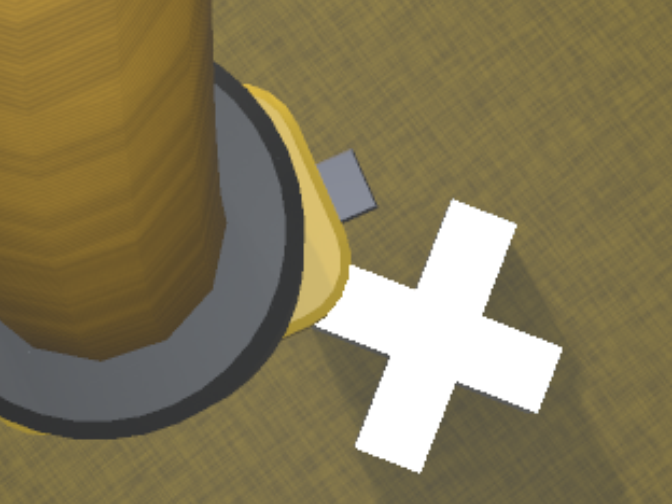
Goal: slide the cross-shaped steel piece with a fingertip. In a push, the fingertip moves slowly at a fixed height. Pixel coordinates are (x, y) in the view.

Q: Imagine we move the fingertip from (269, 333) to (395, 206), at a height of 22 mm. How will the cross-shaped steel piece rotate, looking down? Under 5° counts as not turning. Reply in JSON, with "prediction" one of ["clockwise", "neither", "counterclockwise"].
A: {"prediction": "clockwise"}
